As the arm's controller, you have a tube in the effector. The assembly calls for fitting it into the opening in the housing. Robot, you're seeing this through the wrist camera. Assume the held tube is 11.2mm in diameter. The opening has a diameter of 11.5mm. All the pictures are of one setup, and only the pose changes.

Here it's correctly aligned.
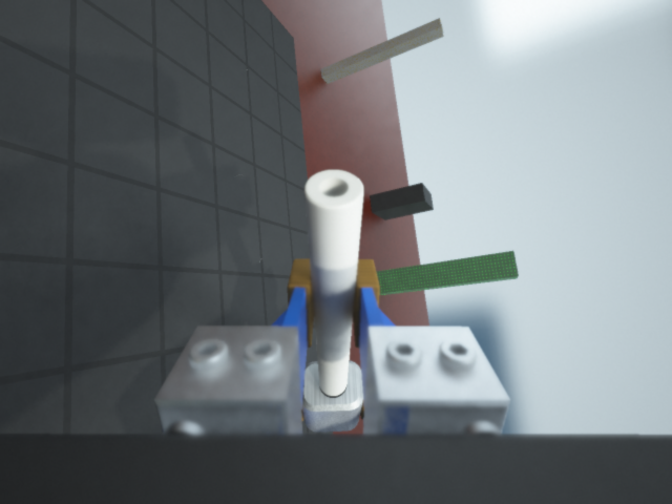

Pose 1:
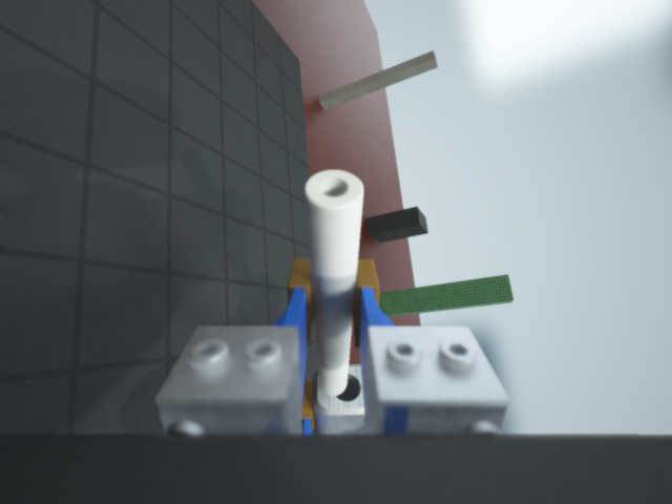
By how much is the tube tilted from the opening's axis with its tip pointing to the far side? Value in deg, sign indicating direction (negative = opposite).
3.8
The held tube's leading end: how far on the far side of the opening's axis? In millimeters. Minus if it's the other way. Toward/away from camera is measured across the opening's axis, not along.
1
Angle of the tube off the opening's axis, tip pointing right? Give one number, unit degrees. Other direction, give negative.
0.8
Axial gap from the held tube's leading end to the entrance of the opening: 1 mm

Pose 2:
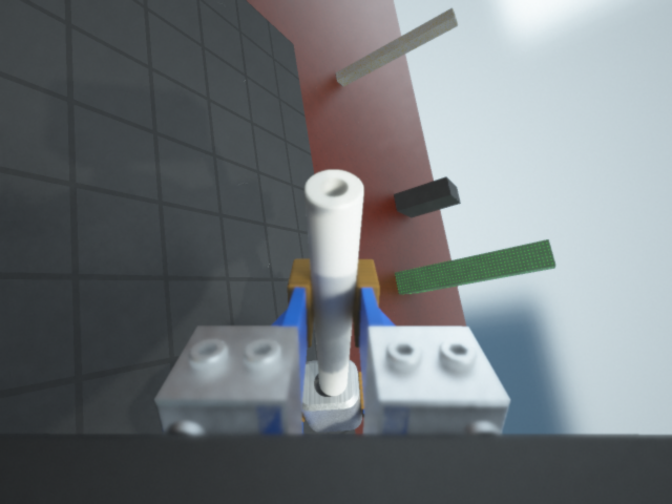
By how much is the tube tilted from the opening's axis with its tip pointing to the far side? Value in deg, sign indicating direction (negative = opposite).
2.2
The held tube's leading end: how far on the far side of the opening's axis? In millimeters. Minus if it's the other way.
-1
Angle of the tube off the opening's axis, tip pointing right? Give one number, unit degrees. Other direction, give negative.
-5.7
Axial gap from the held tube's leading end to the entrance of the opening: 1 mm

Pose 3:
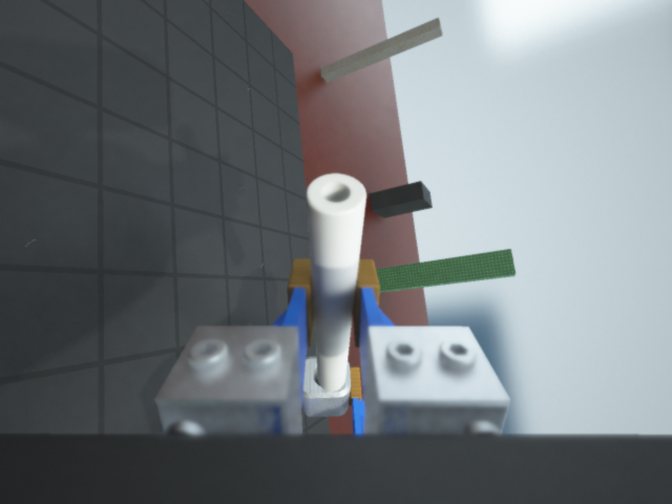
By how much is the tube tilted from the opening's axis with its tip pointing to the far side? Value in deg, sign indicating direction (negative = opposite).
1.2
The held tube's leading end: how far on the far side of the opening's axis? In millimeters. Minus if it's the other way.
-11
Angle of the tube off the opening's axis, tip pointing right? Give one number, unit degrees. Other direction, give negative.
-0.6
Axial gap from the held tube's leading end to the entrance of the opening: 27 mm
